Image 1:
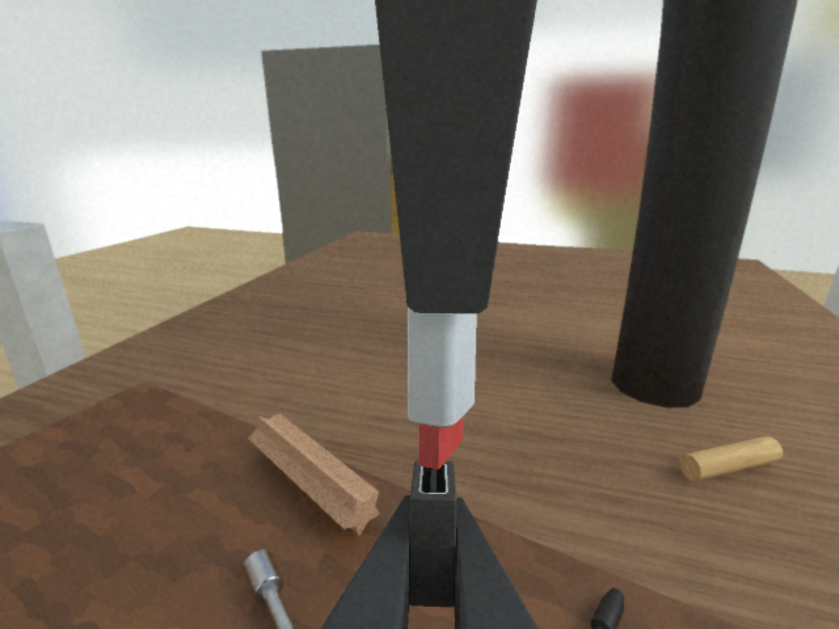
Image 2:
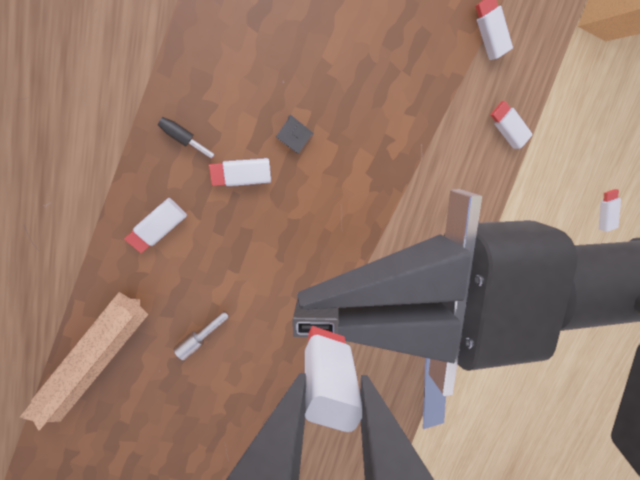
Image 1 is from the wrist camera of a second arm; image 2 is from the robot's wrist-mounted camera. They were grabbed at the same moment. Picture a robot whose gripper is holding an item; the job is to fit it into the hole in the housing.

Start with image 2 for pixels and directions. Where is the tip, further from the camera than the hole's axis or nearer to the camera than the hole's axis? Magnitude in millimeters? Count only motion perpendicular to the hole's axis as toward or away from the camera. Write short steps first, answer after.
Image 2: tip at [326, 335], hole at [315, 328]
Image 1: tip at [441, 453], hole at [433, 477]
Let g be the gap along the axis, d the offset away from image 2's camera, and s the offset to the right in image 2
s ≈ 5.1 mm
In image 2 it looks 2.4 mm out along the axis: 0.54 g + 0.84 d - 0.02 s = 2.4
In image 1 it looks 5.0 mm out along the axis: 0.91 g + 0.03 d - 0.4 s = 5.0
Solving: g = 7.8 mm, d = -2.0 mm
Answer: Nearer, 2.0 mm
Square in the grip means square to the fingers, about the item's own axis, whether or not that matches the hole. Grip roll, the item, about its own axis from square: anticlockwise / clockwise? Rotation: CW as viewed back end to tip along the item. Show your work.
Across its tip, its midline runs from [310, 330] to [342, 341]
Square in the fingers, that would run from [308, 336] to [344, 335]
So it's rolled about 22° clockwise
Answer: Clockwise
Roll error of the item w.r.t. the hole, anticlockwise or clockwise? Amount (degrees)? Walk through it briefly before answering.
Across its tip, its midline runs from [310, 330] to [342, 341]
Matched to the hole, that would run from [308, 336] to [344, 335]
So it's rolled about 22° clockwise
Answer: Clockwise, 22°
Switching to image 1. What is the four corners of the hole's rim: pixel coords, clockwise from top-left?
[423, 463], [444, 464], [445, 493], [421, 492]
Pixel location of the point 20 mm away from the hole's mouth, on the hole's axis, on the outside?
[435, 392]
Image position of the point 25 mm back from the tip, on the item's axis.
[443, 341]
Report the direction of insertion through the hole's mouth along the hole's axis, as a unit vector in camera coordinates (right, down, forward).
[-0.01, 1.00, 0.07]
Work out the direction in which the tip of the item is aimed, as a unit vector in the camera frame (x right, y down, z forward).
[0.00, 0.99, 0.16]
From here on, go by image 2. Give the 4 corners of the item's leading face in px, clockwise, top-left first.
[312, 325], [344, 336], [340, 345], [308, 334]
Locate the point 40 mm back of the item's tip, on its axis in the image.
[334, 410]
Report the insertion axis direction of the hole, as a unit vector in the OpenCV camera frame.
[0.05, -0.31, 0.95]
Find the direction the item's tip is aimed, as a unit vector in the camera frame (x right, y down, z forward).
[-0.04, -0.32, 0.95]
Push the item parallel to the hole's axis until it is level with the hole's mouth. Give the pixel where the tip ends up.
[327, 325]
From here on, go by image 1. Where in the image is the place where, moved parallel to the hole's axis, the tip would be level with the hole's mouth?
[441, 487]
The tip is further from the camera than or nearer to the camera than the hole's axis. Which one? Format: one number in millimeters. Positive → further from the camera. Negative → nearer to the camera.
-5.2
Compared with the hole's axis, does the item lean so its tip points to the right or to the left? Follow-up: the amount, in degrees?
0°
